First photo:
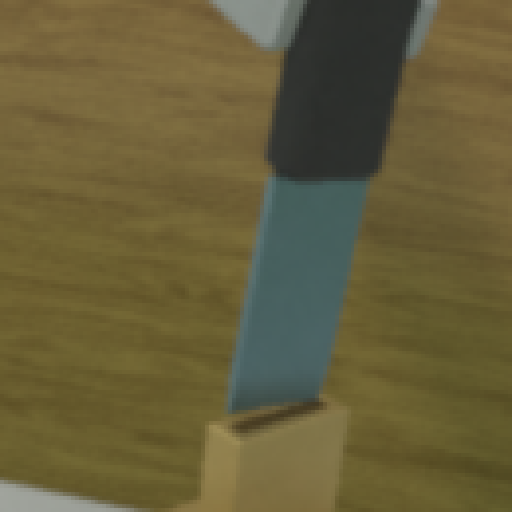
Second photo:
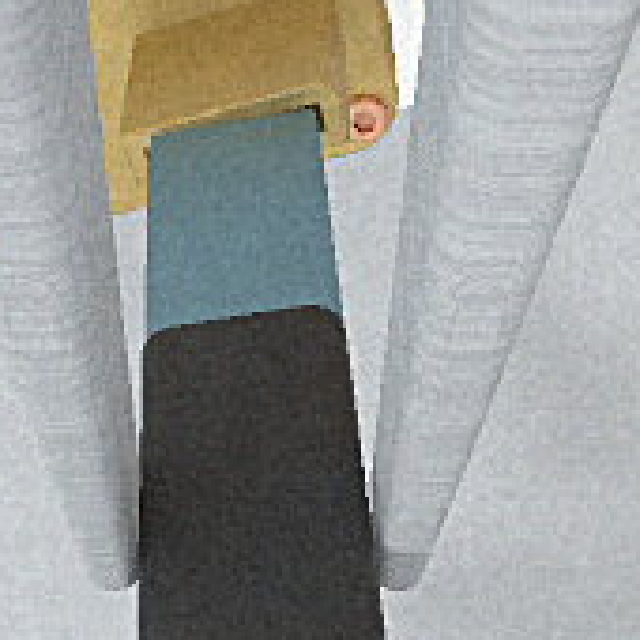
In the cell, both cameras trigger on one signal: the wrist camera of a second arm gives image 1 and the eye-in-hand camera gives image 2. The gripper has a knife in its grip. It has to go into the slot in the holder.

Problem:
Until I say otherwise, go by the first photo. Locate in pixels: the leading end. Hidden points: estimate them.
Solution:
(273, 404)

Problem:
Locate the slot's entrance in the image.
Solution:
(280, 415)

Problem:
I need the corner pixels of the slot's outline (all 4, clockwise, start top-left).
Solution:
(227, 425), (316, 397), (330, 405), (241, 434)

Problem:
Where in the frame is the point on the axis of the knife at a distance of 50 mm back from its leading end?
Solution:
(329, 135)

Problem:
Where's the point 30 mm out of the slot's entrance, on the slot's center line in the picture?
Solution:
(300, 255)

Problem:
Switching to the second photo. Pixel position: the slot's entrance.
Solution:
(234, 140)

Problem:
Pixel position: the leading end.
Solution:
(232, 125)

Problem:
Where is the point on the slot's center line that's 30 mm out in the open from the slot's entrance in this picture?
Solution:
(227, 274)

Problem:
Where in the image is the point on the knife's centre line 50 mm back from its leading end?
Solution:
(247, 388)

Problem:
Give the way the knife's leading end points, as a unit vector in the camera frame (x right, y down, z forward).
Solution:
[-0.04, -0.73, 0.69]

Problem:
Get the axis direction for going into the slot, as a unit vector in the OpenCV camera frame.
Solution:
[0.02, -0.69, 0.72]

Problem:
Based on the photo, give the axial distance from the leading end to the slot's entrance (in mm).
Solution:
0.9 mm

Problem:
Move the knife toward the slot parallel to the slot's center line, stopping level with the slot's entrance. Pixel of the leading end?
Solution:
(232, 121)

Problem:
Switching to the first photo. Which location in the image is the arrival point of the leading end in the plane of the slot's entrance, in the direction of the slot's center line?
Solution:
(273, 409)

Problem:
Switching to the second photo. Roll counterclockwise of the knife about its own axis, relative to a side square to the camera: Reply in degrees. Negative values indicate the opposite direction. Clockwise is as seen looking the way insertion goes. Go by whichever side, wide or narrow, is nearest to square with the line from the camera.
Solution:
+7

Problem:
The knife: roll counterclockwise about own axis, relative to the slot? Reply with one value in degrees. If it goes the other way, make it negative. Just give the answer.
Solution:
-7

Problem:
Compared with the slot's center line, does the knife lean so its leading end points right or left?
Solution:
Left

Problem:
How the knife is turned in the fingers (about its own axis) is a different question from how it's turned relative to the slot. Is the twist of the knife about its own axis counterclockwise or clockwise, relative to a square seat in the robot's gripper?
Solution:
Counterclockwise

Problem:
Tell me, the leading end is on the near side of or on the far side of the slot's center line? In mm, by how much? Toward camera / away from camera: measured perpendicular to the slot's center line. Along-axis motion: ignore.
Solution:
Near side, 2.4 mm

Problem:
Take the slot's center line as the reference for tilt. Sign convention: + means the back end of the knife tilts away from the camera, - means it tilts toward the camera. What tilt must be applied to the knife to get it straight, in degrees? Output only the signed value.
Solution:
-3

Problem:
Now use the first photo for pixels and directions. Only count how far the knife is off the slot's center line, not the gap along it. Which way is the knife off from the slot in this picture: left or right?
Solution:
left

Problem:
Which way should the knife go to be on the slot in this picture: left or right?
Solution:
right
